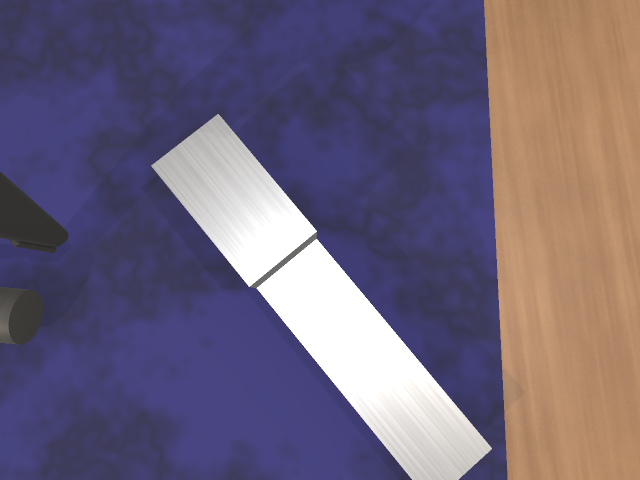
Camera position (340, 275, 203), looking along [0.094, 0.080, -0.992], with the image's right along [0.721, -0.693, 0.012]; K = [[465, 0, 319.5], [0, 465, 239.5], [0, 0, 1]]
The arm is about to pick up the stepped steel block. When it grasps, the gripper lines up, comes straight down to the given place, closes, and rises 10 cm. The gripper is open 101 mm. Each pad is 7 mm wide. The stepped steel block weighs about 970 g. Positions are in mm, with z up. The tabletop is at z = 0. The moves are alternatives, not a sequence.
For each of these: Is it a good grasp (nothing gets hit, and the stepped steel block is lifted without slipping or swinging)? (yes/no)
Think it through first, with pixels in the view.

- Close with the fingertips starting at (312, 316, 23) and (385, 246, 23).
Open fingertips: (189, 272) and (451, 271)
Their height above the table: 23 mm
Way in: clear.
The fingers overlap it by 15 mm from their tips.
They meet a corner or a slope.
That's too steep for friction to hold.
Answer: no

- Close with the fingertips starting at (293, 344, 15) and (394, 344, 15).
Open fingertips: (113, 255) and (295, 90)
Their height above the table: 15 mm
Way in: clear.
The fingers overlap it by 23 mm from their tips.
Width at the pads: 31 mm
Once gripped, the pads press on it head-on.
Weight: about 970 g
Center of mass: (300, 280), 60 mm horizontally from the middle of where it's gripped
That's more twist than the pads can resist.
Answer: no
